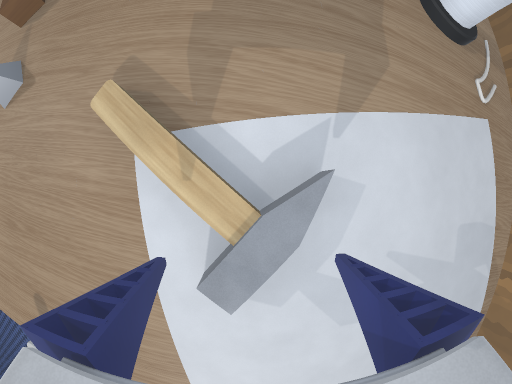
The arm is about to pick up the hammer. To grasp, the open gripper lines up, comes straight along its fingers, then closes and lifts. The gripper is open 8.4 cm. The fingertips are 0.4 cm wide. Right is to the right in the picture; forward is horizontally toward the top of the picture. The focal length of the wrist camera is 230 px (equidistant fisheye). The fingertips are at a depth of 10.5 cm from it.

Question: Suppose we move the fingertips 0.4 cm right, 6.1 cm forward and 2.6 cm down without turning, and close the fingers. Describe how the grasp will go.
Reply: The fingers miss it, and close on air.

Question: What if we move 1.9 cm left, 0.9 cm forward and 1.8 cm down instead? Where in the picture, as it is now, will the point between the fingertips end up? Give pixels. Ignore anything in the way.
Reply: (215, 234)

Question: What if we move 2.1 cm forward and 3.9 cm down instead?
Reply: (250, 208)

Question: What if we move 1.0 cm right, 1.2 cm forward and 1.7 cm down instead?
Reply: (269, 230)

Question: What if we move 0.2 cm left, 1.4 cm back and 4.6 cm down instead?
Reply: (246, 259)

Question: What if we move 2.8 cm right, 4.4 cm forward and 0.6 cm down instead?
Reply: (308, 169)

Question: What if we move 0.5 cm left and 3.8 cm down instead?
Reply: (243, 242)

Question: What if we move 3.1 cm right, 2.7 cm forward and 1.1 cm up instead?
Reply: (323, 206)
